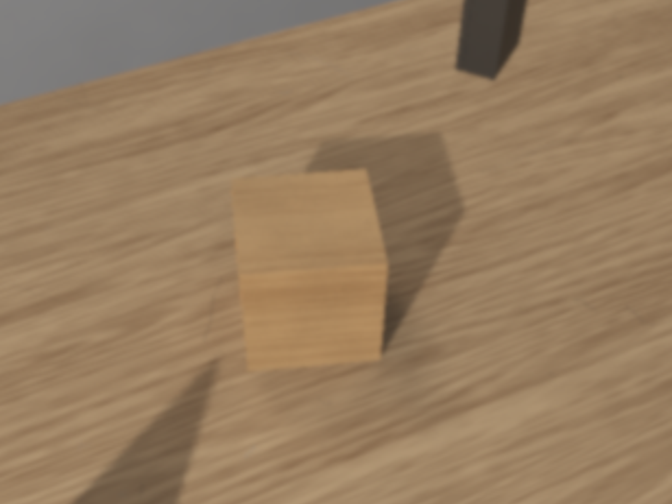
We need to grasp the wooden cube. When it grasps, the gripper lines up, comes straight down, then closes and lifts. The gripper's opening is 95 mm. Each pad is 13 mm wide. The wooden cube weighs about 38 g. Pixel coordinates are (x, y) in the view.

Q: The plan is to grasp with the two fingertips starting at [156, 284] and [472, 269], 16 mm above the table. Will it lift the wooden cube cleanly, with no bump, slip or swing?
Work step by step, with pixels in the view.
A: Way in: clear.
The fingers overlap it by 24 mm from their tips.
Width at the pads: 39 mm
Once gripped, the pads press on it head-on.
Weight: about 38 g
Center of mass: [306, 270], 1 mm horizontally from the middle of where it's gripped
The pads can hold that.
Answer: Yes
